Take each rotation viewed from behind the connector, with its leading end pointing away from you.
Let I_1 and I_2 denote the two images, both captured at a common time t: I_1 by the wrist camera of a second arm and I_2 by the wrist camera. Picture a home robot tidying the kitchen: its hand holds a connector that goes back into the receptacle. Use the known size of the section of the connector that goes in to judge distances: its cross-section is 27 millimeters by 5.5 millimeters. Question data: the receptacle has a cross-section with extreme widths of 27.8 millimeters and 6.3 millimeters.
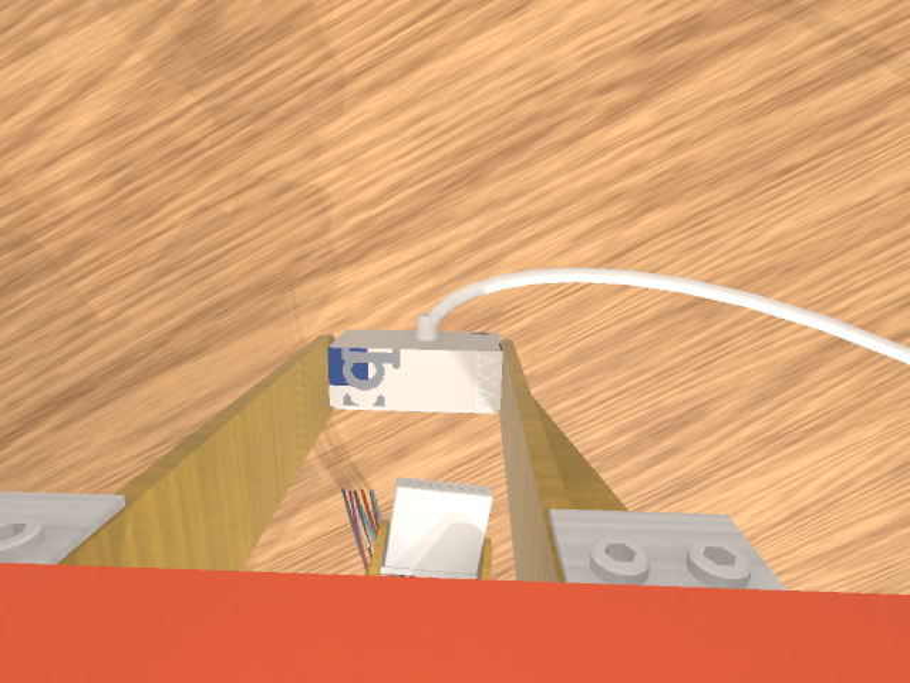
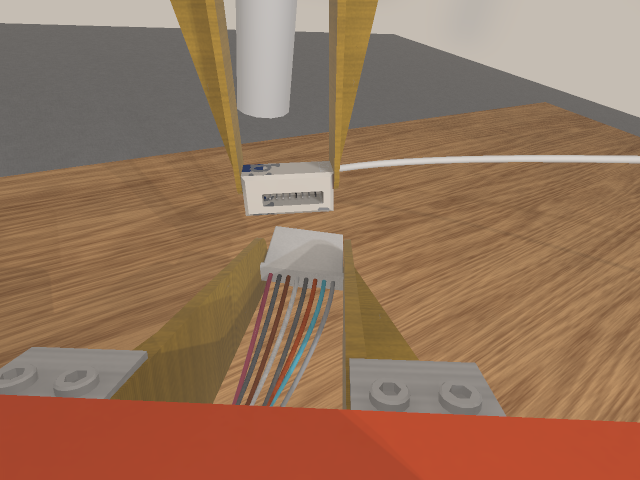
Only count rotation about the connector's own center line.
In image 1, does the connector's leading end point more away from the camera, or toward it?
toward
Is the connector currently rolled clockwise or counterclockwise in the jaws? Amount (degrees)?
clockwise, 7 deg
